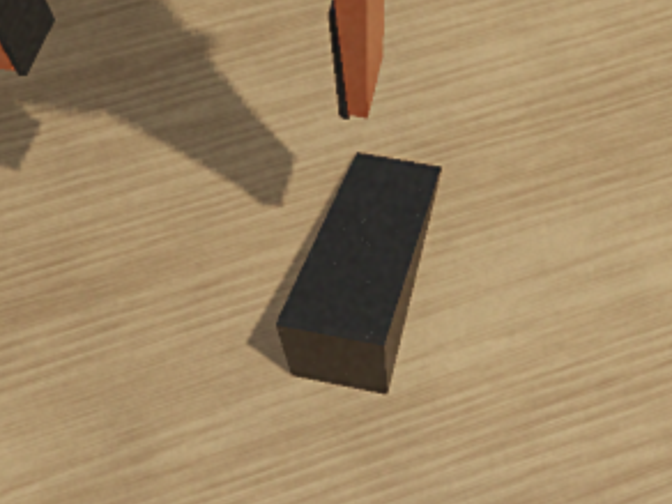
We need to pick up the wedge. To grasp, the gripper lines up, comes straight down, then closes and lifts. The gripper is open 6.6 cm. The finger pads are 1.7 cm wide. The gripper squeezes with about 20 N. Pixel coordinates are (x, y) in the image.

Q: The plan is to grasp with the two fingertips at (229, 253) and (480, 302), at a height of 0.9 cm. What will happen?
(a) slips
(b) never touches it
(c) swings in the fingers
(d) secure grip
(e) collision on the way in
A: d
